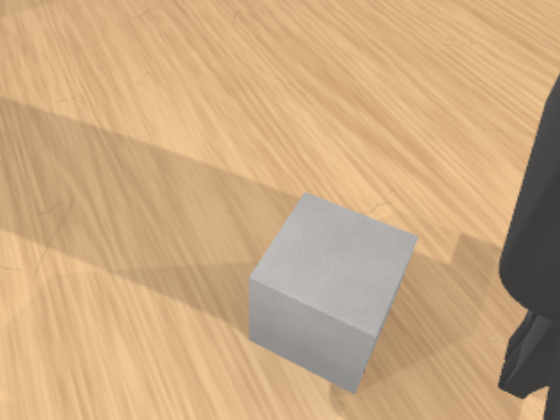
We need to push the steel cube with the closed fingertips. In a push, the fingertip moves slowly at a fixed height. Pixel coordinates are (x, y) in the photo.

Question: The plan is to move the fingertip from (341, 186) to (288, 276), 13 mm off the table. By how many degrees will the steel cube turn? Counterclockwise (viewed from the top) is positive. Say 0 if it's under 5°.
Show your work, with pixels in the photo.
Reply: In the photo, it goes mostly down.
The center of mass is at (329, 290). Projected to the push's height, it's at (326, 301).
The push's line passes left of the center of mass.
Pushing down, left of the center of mass, turns it counterclockwise.
Answer: 44
